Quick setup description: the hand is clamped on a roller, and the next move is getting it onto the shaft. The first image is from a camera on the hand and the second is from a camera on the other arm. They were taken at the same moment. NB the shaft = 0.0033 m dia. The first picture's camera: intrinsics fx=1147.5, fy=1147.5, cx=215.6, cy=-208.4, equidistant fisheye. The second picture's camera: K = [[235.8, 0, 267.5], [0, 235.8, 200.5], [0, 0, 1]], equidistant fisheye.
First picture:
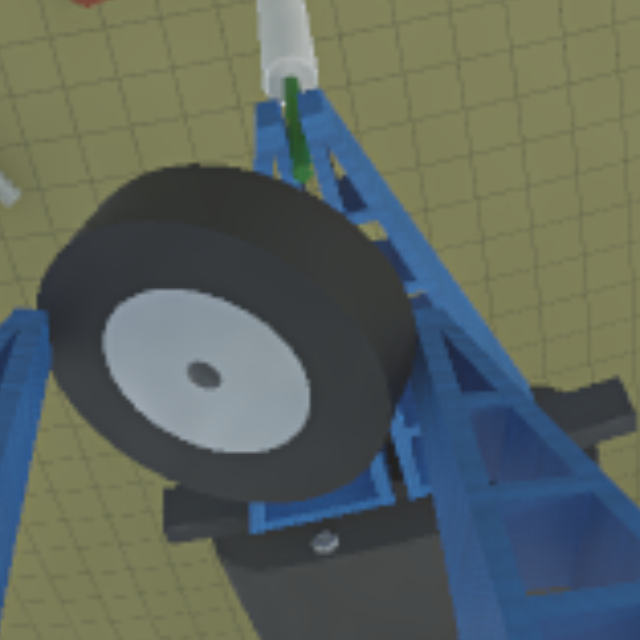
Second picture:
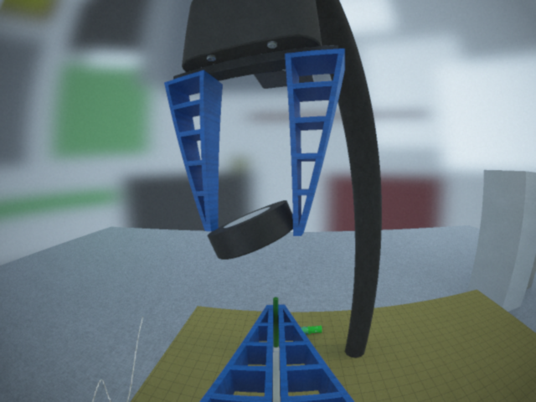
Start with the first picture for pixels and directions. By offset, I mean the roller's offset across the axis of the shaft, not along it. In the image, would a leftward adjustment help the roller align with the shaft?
No

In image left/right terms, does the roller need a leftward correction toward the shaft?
No

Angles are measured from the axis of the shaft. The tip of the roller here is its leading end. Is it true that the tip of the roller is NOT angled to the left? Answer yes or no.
yes

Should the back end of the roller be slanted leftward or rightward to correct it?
It should be slanted rightward.

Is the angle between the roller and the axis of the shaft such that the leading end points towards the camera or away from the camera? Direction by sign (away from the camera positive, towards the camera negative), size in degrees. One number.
-4

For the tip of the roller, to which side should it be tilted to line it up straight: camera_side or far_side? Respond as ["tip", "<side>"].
["tip", "far_side"]
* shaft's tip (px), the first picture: (302, 174)
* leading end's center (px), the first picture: (244, 309)
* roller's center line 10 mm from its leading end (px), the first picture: (214, 357)
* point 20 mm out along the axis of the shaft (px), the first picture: (311, 240)
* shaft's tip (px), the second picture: (275, 298)
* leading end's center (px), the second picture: (257, 240)
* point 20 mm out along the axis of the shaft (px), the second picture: (275, 265)
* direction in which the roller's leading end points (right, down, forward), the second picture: [0.40, 0.92, 0.06]
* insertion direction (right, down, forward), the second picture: [0.02, 1.00, 0.07]
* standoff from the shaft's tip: 34 mm
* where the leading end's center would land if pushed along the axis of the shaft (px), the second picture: (259, 297)
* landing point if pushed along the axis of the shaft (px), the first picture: (241, 185)

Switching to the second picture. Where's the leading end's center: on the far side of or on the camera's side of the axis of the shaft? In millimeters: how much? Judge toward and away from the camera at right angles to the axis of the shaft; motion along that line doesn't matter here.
1 mm to the far side

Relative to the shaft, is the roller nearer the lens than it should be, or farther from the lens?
Farther

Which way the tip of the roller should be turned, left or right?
It should be turned to the left.

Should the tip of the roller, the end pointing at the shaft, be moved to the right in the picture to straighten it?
No

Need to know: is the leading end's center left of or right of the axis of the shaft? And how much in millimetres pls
10 mm left

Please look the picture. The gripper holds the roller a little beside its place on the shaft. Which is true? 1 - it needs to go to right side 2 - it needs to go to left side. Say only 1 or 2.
1
